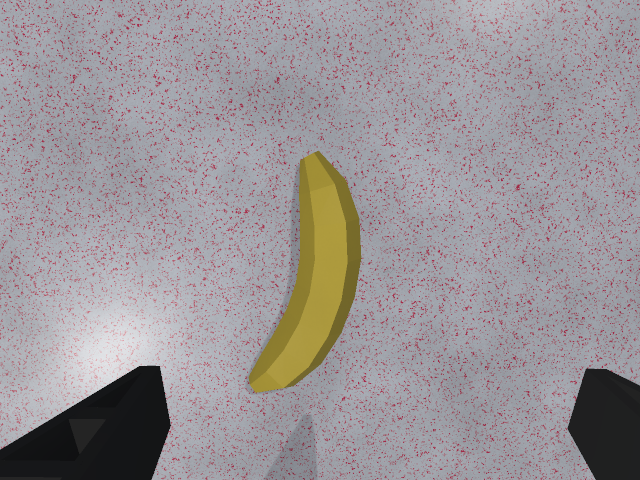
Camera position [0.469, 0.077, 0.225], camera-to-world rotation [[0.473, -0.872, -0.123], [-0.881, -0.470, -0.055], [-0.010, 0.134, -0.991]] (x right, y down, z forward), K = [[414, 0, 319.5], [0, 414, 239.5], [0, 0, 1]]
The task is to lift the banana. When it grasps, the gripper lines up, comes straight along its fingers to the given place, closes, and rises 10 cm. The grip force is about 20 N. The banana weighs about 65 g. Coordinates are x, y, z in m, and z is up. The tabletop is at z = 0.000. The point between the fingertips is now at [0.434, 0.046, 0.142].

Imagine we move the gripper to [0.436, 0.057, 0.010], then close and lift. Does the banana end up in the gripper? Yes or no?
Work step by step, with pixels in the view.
Open fingertips: [243, 257] and [409, 257]
Their height above the table: 0.010 m
Way in: clear.
The fingers overlap it by 0.021 m from their tips.
Width at the pads: 0.032 m
Once gripped, the pads press on it about 5° from head-on.
Weight: about 65 g
Center of mass: [314, 286]
The pads can hold that.
Answer: Yes

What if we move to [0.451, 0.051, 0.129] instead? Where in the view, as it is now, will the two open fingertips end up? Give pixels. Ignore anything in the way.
[200, 301] and [569, 303]

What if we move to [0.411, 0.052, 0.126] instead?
[131, 427] and [470, 430]

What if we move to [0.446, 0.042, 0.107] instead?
[242, 310] and [541, 312]

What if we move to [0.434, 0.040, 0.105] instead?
[230, 344] and [519, 345]
